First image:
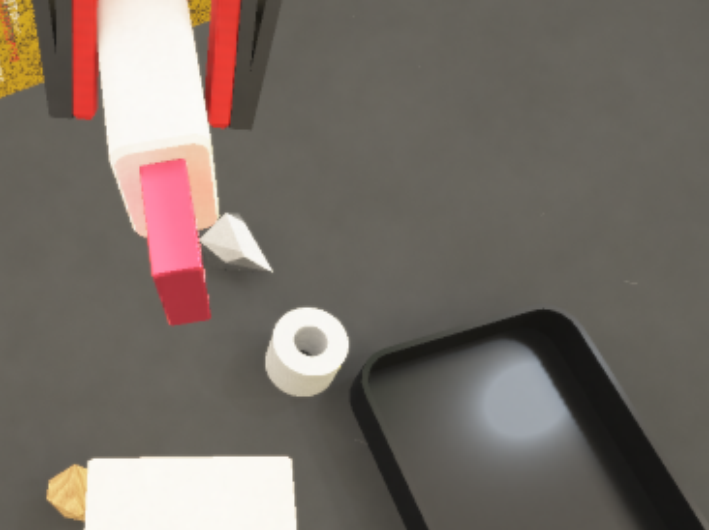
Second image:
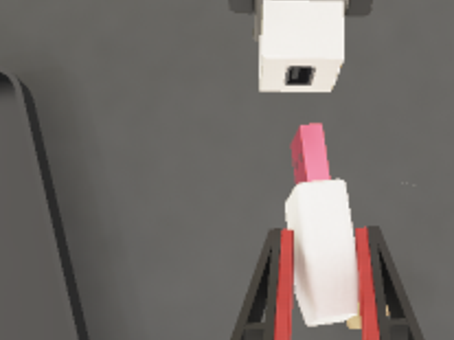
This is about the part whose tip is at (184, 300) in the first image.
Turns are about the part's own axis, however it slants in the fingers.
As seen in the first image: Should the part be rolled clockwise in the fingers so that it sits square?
Yes
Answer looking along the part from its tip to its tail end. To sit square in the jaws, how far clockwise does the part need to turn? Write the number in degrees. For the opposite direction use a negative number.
+11
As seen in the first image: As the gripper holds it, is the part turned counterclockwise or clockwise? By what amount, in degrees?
Counterclockwise, 11°
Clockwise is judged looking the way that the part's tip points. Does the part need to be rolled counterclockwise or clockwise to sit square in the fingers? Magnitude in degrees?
Counterclockwise, 11°
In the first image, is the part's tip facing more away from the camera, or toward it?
Toward
